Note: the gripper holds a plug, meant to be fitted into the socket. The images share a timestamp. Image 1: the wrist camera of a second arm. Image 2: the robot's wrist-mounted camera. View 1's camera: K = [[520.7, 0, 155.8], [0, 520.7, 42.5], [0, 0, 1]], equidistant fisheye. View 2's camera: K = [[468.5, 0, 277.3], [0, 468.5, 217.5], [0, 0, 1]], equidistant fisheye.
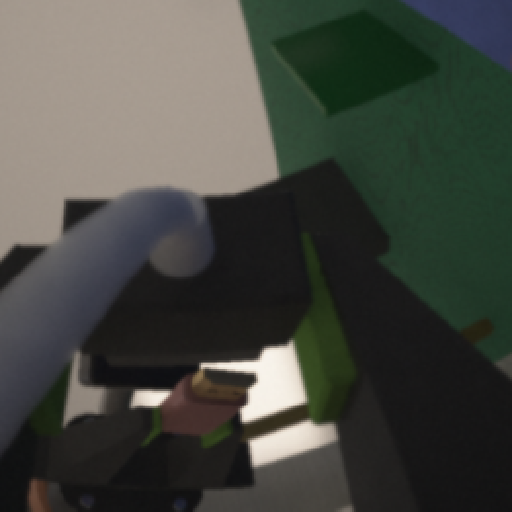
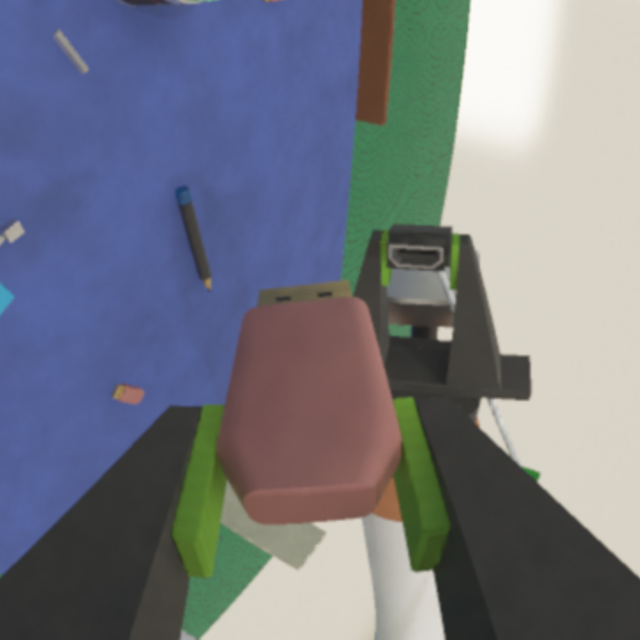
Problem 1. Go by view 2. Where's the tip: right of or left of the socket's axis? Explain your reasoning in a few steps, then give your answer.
Tip at [305, 296], socket at [415, 257]
Gap along the axis ≈ 66.8 mm
Pushed straight in, it lands at [379, 224]
Its miss has a component of 37.6 px left
Scale that way ≈ 3.38 px/mm
Offset = 37.6 / 3.38 = 11.1 mm
So: left
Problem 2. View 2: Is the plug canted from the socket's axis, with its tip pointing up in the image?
yes
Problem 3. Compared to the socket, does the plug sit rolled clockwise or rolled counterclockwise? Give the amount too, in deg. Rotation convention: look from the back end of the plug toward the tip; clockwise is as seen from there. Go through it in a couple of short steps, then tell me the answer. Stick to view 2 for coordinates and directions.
Across its tip, its midline runs from [261, 301] to [349, 291]
Matched to the socket, that would run from [261, 298] to [349, 294]
So it's rolled about 5° counterclockwise
So: counterclockwise, 5°
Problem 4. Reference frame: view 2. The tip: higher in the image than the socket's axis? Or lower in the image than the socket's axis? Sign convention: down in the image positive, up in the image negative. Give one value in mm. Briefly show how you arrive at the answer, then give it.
Tip at [305, 296], socket at [415, 257]
Gap along the axis ≈ 66.8 mm
Pushed straight in, it lands at [379, 224]
Its miss has a component of 29.5 px up in the image
Scale that way ≈ 3.36 px/mm
Offset = 29.5 / 3.36 = 8.8 mm
So: -8.8
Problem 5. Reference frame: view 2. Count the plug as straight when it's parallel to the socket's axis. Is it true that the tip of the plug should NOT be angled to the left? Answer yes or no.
yes
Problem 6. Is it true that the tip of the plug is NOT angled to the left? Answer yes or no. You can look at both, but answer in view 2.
no
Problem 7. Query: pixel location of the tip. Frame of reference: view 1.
[231, 377]
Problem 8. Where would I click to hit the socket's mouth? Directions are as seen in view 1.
[183, 335]
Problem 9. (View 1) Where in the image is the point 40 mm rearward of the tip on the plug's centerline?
[178, 424]
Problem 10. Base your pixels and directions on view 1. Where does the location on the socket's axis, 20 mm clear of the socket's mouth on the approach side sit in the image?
[185, 372]
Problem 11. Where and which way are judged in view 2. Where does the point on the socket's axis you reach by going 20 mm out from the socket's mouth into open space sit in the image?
[407, 275]
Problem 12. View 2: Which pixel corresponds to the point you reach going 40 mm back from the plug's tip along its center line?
[310, 504]
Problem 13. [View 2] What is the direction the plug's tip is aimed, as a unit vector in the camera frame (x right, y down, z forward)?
[0.04, -0.31, 0.95]
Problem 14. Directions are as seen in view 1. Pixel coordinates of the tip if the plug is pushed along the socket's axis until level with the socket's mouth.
[266, 264]
